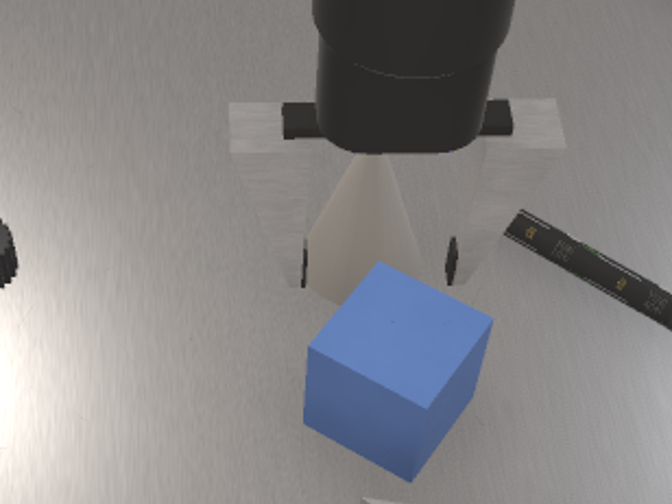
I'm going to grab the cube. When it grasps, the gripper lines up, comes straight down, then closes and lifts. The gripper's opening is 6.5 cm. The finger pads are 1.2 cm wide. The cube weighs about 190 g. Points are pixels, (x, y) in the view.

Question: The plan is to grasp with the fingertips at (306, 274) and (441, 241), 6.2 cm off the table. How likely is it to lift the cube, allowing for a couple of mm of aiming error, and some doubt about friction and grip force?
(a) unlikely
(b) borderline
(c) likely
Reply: a
